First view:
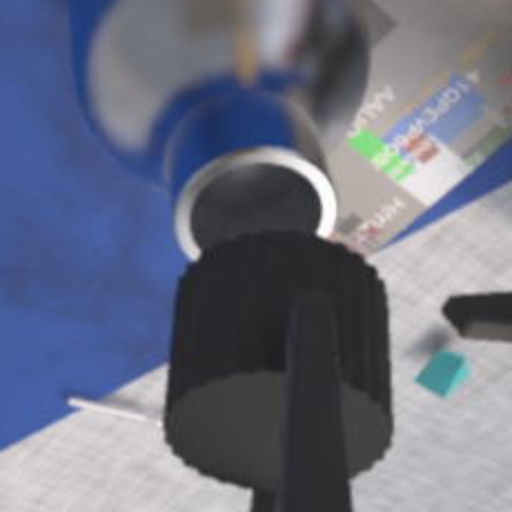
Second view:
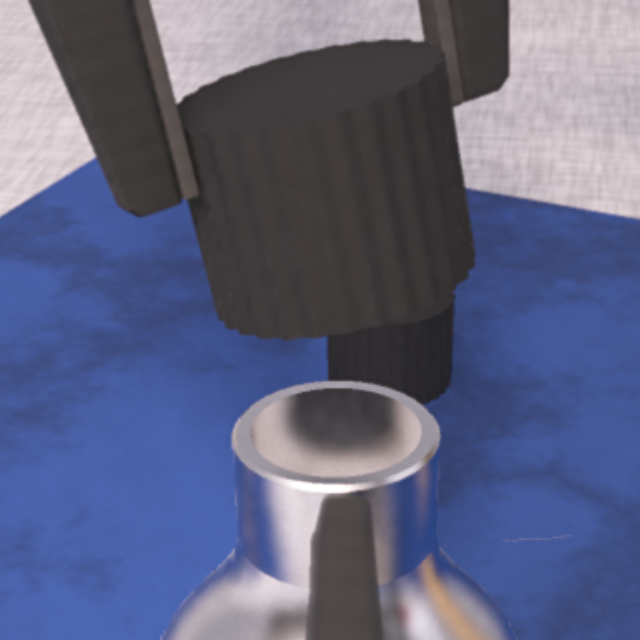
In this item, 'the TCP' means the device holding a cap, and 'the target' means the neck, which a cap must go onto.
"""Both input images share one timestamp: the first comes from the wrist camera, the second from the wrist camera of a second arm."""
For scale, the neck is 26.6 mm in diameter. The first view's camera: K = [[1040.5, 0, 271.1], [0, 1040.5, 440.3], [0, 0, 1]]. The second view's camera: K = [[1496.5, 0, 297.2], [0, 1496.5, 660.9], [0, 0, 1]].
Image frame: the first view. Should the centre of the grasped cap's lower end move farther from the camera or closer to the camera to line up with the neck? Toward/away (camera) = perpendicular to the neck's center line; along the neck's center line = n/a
Farther
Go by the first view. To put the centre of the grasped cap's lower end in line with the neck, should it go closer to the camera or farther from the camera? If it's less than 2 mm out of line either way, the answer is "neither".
neither
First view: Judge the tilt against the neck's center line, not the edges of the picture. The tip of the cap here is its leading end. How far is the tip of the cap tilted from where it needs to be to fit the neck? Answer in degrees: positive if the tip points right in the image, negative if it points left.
+11°
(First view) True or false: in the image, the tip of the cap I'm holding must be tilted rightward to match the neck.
False
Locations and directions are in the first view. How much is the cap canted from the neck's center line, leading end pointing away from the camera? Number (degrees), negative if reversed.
-5
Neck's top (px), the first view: x=256, y=219
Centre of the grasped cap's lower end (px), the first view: x=281, y=303
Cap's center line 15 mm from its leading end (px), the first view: x=279, y=387
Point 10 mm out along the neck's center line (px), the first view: x=266, y=261
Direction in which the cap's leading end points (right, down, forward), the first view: [0.03, -0.85, 0.52]
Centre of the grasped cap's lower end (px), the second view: x=344, y=282
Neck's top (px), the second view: x=335, y=430
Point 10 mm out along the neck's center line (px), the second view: x=335, y=360
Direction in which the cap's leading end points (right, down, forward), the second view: [0.21, 0.80, 0.55]
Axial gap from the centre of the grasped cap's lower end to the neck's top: 20 mm
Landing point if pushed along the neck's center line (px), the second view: x=345, y=430
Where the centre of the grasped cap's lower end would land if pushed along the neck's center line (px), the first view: x=261, y=213
